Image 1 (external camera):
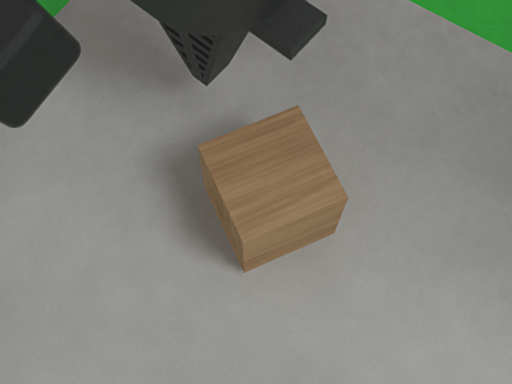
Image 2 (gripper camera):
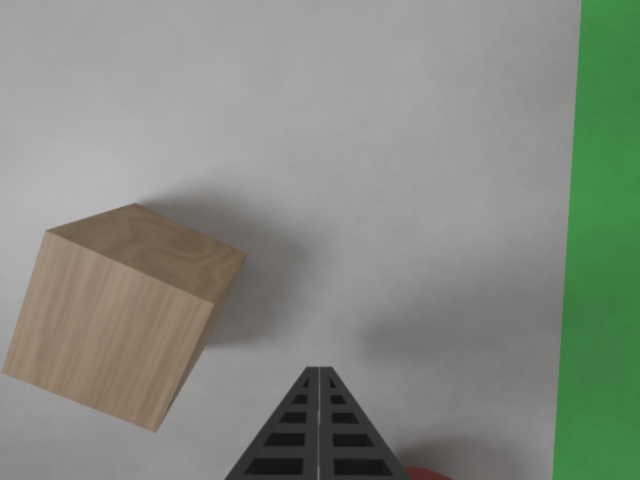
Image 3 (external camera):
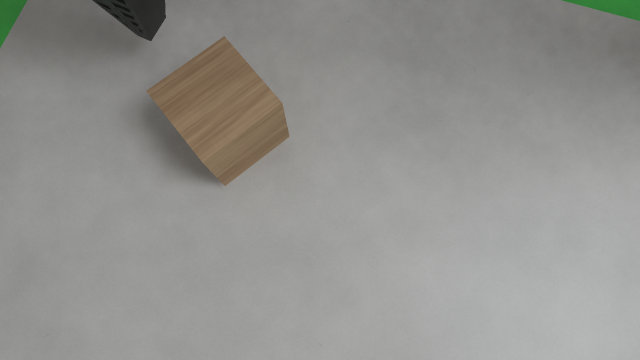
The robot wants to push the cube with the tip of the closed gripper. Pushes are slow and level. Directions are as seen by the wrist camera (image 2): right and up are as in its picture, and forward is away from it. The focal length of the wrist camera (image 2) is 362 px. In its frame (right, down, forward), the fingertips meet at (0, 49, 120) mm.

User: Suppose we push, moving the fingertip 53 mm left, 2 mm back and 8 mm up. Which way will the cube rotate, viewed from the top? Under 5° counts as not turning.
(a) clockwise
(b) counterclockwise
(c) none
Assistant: a

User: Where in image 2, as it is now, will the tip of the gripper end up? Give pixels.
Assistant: (156, 365)

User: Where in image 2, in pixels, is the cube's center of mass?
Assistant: (144, 304)

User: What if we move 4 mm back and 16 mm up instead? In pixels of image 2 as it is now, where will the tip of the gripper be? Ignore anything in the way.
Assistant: (319, 343)

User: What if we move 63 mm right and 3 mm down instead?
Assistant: (509, 395)

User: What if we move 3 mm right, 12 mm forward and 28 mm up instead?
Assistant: (328, 297)

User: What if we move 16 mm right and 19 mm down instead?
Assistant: (366, 444)

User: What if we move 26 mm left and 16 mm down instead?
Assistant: (239, 434)

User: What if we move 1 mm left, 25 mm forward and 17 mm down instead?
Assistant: (316, 402)
